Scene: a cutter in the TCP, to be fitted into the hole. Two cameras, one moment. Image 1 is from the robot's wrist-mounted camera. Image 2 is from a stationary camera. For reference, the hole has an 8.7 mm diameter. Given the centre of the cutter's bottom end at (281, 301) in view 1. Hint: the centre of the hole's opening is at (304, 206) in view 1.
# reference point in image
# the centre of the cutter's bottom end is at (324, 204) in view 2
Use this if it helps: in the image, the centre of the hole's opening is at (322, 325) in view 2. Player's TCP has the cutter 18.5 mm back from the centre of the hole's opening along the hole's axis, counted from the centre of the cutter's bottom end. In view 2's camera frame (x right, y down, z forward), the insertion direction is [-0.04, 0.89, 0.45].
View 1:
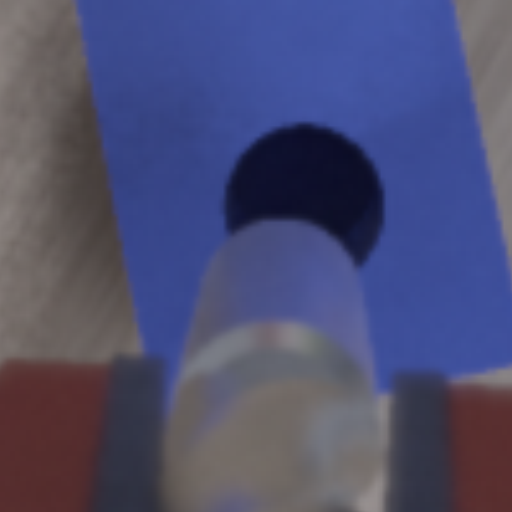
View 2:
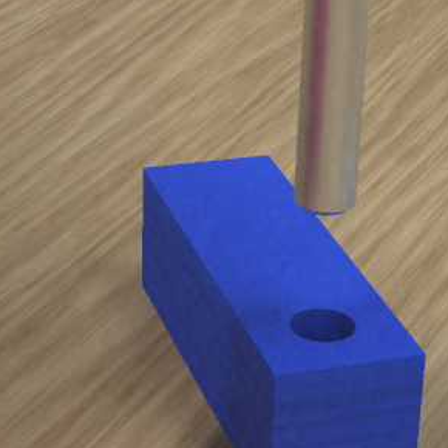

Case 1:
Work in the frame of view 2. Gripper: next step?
Move the cutter 1 mm right and 3 mm away from the camera. Then slide it straight in.
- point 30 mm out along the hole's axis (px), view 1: (304, 281)
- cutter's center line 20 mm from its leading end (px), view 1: (277, 371)
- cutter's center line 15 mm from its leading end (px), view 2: (331, 91)
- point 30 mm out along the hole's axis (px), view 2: (335, 110)
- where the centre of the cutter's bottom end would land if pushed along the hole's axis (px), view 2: (316, 334)
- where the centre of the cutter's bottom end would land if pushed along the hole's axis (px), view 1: (283, 253)
